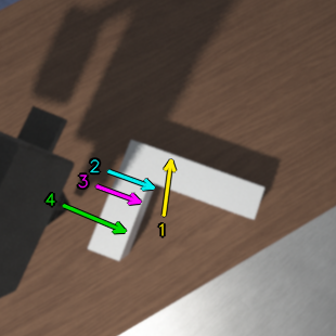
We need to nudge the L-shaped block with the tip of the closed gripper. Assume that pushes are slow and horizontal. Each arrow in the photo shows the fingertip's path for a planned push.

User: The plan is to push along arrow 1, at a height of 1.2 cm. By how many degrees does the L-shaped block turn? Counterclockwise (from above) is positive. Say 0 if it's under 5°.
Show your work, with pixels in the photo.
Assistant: The push goes from (163, 215) to (171, 161).
In the photo, it goes mostly up.
The center of mass is at (167, 192).
The push's line passes through the center of mass.
Pushing up, through the center of mass, slides it with almost no turn.
Answer: 0
